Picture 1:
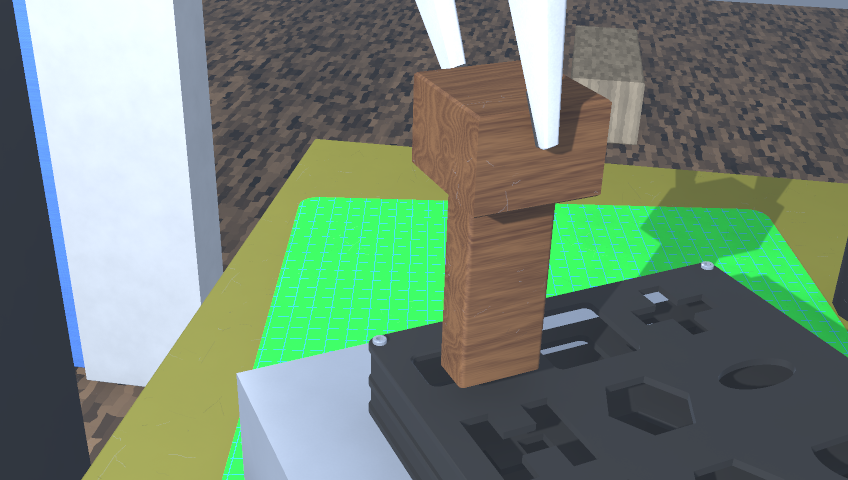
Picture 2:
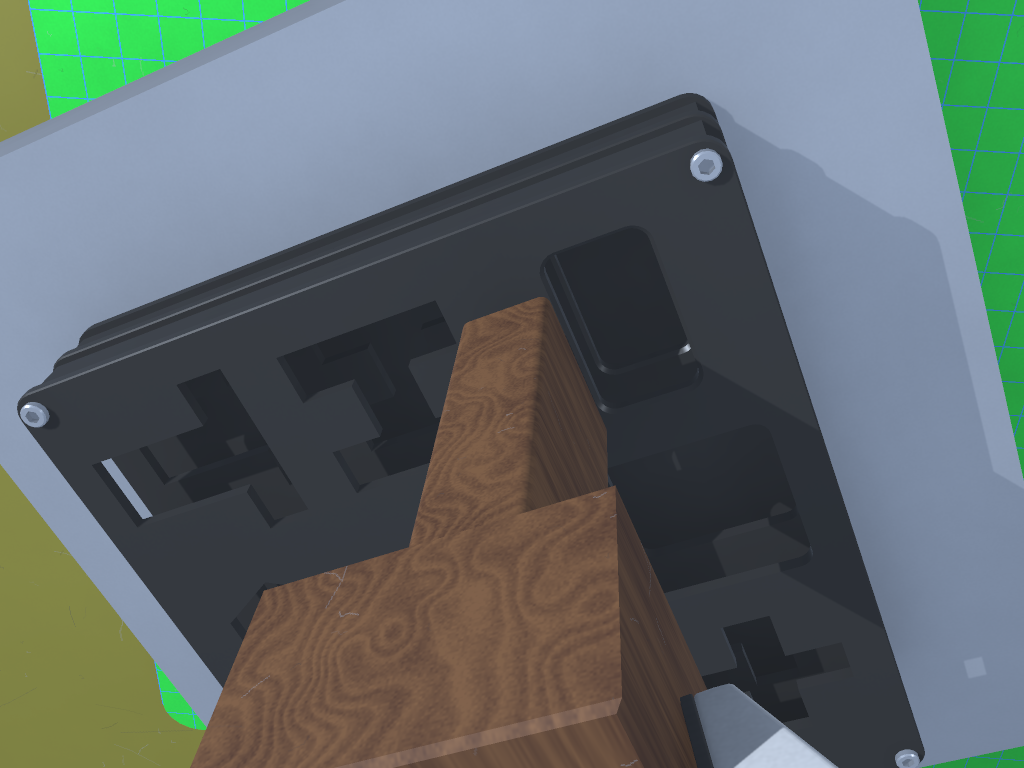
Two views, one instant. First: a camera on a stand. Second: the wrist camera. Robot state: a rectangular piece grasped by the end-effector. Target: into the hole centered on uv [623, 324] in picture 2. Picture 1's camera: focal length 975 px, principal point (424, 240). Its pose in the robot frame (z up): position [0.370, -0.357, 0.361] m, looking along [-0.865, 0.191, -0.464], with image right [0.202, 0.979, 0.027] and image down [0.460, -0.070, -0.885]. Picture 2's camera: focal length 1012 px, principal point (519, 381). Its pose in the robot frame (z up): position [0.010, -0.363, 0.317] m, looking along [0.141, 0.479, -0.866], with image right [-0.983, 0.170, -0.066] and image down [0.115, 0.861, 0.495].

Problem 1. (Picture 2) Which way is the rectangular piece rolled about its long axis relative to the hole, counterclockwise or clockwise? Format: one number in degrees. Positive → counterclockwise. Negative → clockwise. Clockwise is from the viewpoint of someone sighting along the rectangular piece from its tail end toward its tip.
0
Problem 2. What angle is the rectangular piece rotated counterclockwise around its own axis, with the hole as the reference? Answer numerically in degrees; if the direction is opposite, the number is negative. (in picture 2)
0
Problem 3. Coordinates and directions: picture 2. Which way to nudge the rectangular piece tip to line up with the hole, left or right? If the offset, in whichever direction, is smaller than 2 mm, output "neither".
right
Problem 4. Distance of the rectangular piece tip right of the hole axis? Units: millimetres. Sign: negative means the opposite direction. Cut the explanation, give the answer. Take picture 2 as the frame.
-19.3
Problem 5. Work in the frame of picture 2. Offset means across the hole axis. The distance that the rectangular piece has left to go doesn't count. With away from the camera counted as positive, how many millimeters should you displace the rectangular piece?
-9.3 mm
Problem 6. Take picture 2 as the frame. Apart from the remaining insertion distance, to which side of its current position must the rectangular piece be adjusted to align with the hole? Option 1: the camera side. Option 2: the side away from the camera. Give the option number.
1
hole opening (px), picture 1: (463, 361)
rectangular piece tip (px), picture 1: (489, 365)
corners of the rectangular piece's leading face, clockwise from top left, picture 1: (439, 362), (517, 343), (540, 368), (460, 388)
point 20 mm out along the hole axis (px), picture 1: (465, 323)
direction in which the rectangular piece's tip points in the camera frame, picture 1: [-0.03, 0.89, 0.46]
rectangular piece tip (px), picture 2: (536, 381)
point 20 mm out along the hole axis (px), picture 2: (625, 366)
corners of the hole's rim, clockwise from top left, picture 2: (538, 262), (643, 224), (703, 383), (605, 414)
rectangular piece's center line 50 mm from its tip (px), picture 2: (523, 517)
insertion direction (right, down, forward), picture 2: [0.07, -0.49, 0.87]
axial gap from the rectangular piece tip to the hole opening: 11.1 mm
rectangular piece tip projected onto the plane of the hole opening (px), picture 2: (539, 358)
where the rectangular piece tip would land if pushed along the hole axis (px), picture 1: (488, 386)
